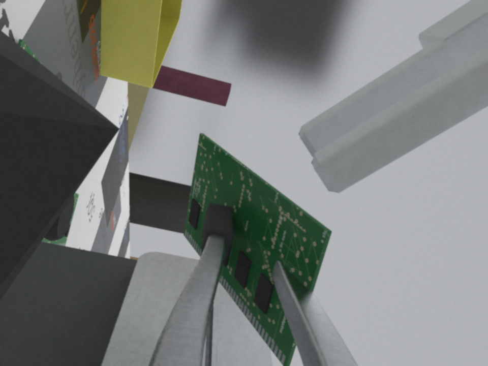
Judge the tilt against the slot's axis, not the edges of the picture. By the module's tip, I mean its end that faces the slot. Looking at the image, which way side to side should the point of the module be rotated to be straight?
Left

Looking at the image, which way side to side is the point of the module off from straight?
Right

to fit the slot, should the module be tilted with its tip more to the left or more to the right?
left

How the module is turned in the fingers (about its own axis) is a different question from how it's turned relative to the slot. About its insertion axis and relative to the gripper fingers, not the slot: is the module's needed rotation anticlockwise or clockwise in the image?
clockwise

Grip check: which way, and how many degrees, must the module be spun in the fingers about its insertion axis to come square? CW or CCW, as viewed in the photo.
CW 28°

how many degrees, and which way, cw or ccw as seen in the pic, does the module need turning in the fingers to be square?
28° cw

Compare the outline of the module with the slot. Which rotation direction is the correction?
Clockwise

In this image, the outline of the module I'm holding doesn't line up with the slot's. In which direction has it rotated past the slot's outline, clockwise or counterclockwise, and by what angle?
Counterclockwise, 28°.

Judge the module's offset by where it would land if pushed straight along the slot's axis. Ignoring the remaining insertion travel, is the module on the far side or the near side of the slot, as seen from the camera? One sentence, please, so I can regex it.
It is on the near side.

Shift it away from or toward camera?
Away

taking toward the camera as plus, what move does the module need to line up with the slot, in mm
-3.7 mm
